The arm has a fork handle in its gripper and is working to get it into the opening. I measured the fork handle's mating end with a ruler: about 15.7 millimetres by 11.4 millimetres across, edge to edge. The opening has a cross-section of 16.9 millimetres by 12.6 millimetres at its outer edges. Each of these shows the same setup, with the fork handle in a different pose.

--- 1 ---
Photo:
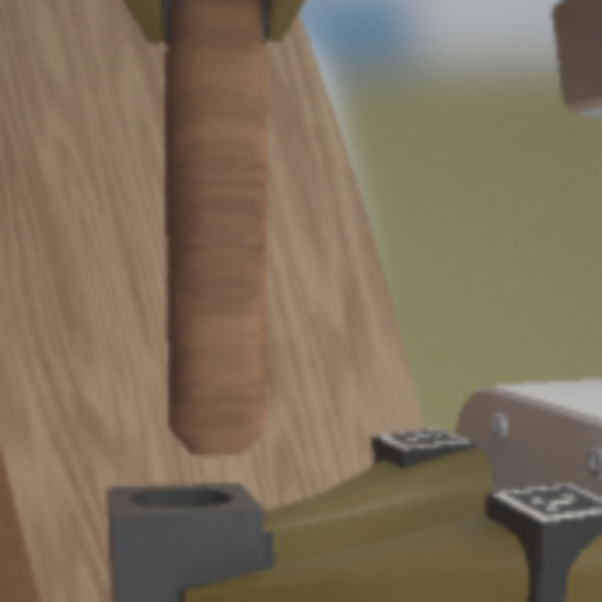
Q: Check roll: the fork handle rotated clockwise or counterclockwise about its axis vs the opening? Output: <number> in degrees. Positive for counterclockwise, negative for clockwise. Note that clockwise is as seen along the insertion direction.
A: 2

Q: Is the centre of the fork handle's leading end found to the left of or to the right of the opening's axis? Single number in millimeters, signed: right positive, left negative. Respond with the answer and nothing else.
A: 5.9

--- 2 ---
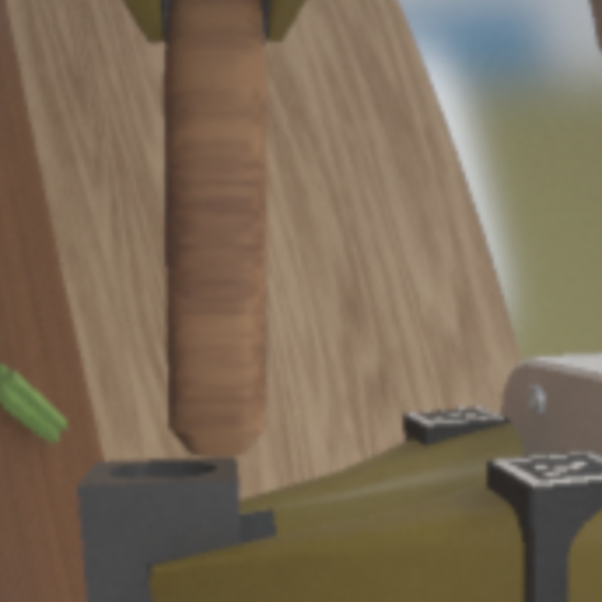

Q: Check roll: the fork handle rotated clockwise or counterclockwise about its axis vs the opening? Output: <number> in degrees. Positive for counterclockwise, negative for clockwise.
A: 0

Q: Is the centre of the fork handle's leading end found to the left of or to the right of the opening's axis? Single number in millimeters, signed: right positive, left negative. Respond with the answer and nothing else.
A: 8.9

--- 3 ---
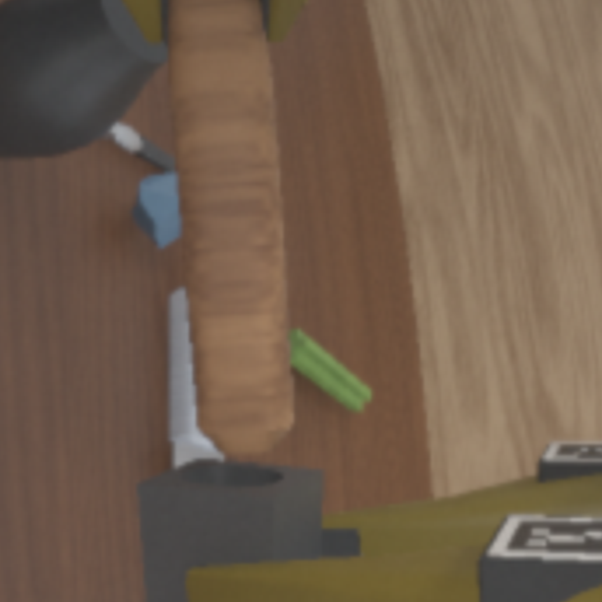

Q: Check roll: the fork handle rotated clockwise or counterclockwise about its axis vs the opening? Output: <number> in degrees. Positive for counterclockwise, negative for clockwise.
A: 24

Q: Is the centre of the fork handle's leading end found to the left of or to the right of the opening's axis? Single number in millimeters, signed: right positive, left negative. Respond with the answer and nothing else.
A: 2.5

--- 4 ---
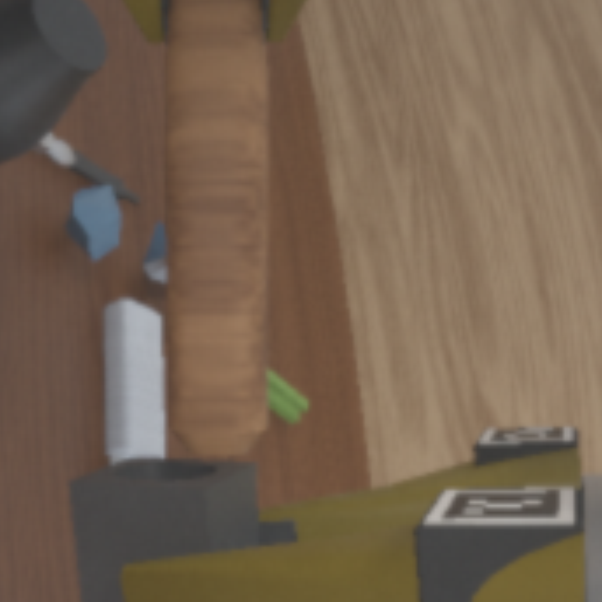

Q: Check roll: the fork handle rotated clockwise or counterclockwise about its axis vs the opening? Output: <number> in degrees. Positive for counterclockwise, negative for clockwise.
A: 18

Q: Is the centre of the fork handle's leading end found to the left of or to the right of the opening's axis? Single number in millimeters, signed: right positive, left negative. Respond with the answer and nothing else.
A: 8.6

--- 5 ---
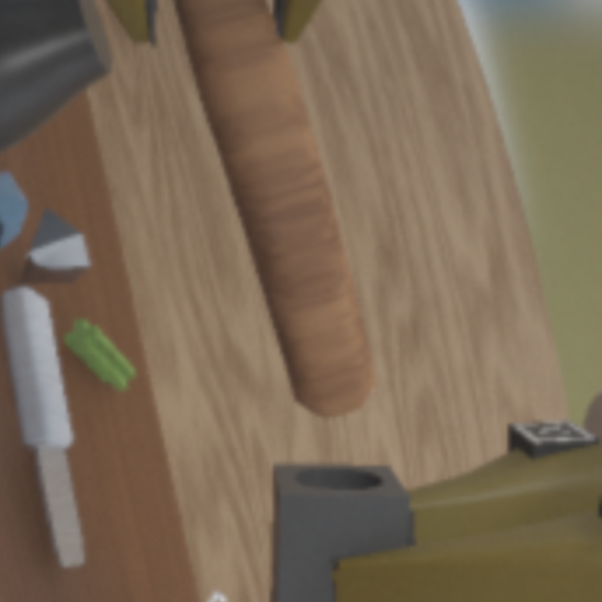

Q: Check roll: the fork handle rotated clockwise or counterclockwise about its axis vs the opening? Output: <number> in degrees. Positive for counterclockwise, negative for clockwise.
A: 6

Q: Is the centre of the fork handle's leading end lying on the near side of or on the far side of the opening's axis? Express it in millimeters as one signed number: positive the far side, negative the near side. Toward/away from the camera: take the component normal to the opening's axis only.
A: 1.7

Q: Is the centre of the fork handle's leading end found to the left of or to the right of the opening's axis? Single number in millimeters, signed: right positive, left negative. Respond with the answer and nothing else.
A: -0.4
